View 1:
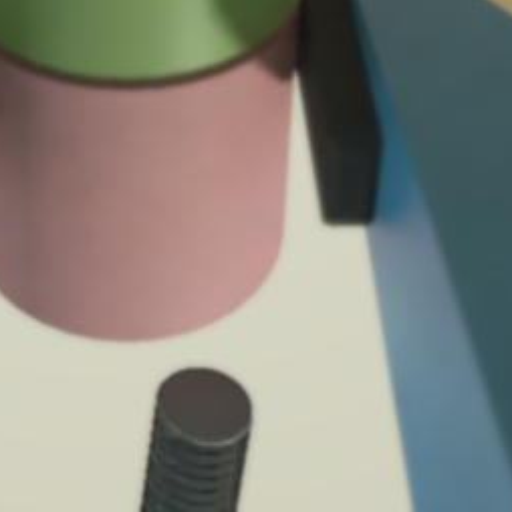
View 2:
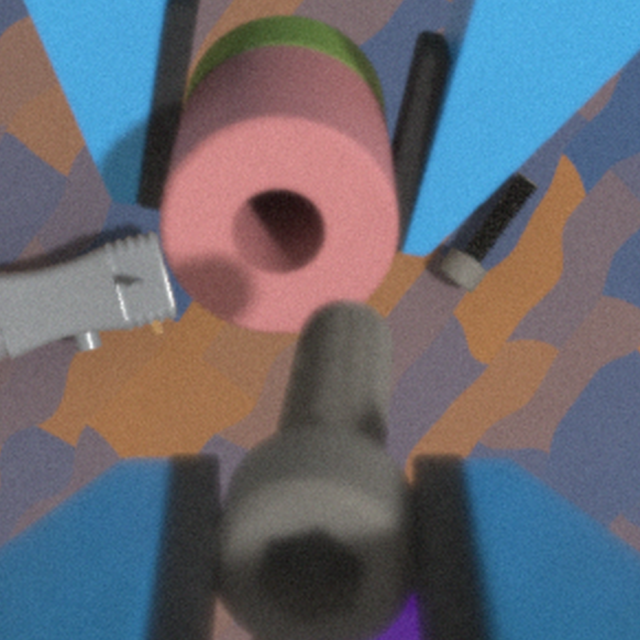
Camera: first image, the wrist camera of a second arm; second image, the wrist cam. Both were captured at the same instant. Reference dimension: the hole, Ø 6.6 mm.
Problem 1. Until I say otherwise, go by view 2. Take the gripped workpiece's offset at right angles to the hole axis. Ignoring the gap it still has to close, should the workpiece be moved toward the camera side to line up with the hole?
Yes

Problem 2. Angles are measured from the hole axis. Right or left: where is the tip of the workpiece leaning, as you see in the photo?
right

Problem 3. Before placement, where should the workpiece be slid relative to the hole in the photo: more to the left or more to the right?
It should be slid more to the left.

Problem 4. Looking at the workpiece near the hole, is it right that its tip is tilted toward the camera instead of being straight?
No
